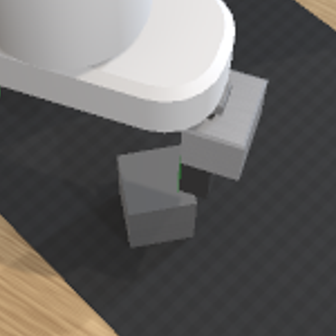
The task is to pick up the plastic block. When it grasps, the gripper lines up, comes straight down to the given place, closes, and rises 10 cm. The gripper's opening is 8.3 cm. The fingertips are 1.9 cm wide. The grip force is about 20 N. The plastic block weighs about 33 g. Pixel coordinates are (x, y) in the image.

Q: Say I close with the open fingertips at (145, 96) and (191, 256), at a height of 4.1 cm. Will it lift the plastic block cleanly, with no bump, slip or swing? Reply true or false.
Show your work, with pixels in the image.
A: Way in: clear.
Between the pads: nothing. They close 0.2 cm short of it.
Answer: false
